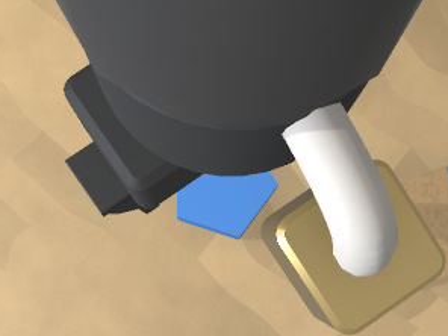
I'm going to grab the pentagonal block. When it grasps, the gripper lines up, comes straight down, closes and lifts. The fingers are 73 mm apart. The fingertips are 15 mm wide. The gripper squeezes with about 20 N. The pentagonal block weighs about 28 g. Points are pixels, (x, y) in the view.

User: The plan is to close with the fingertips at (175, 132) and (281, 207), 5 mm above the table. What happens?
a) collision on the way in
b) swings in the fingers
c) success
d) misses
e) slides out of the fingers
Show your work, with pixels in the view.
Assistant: Way in: clear.
The fingers overlap it by 9 mm from their tips.
Width at the pads: 53 mm
Once gripped, the pads press on it about 20° from head-on.
Weight: about 28 g
Center of mass: (222, 186), 9 mm horizontally from the middle of where it's gripped
The pads can hold that.
Answer: c
